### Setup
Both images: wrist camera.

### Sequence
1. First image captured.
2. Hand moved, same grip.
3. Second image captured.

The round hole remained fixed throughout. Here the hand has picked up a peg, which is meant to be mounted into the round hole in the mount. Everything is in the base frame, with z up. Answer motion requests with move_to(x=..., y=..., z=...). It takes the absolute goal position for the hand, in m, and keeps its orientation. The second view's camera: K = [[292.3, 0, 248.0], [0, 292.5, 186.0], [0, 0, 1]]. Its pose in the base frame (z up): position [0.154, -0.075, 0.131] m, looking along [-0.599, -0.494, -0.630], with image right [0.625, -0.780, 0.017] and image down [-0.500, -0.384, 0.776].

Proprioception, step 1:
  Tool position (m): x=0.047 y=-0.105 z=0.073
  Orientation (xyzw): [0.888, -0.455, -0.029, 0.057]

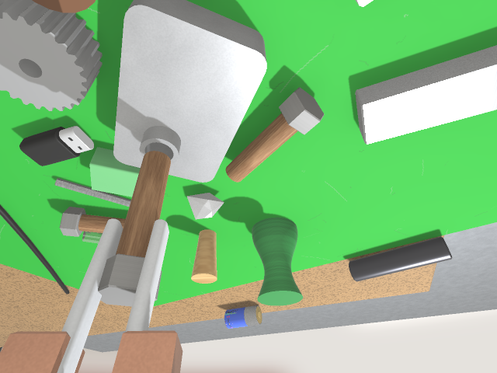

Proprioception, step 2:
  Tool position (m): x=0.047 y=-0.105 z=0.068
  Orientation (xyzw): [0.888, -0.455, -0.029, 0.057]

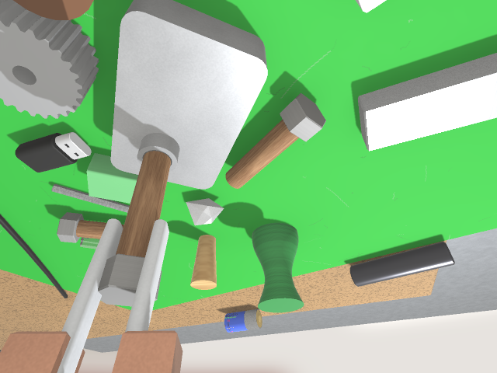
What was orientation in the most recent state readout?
[0.888, -0.455, -0.029, 0.057]
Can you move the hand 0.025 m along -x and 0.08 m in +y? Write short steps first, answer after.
Now at x=0.047 y=-0.105 z=0.068
Move by x=-0.025 y=0.080 z=0.000
x: 0.047 - 0.025 = 0.022
y: -0.105 + 0.080 = -0.025
z: 0.068 + 0.000 = 0.068
=> move_to(x=0.022, y=-0.025, z=0.068)
